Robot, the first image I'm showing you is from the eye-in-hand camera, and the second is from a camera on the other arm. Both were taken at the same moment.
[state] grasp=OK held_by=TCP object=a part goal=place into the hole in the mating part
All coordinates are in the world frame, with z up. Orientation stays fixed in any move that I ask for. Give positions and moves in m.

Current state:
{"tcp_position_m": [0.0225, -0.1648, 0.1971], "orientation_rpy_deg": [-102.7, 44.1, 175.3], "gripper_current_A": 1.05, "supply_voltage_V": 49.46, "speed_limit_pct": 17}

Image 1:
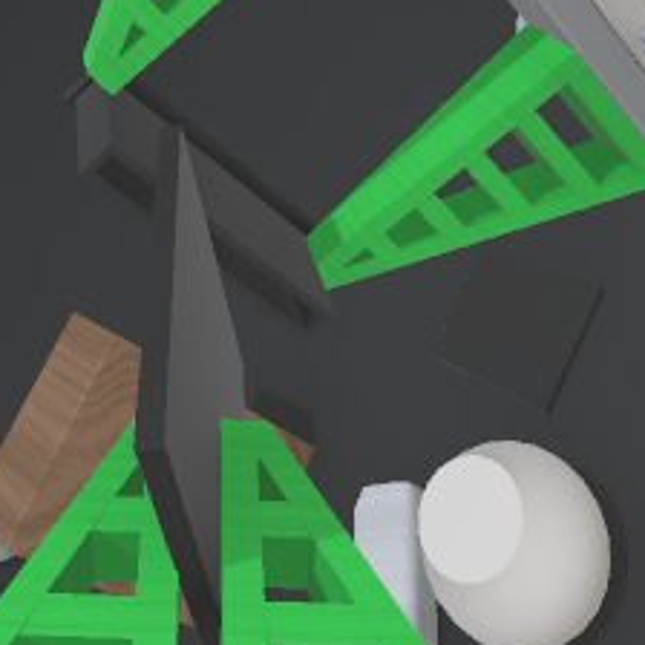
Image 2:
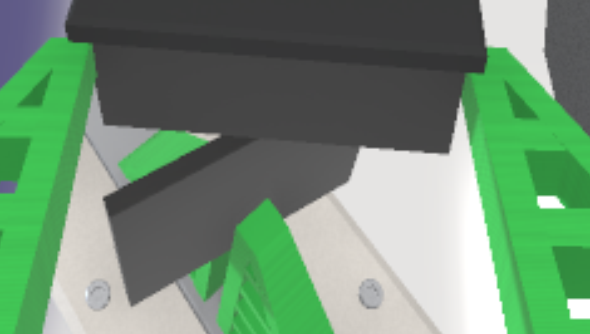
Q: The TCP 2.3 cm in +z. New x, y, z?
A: [0.0225, -0.1648, 0.2201]
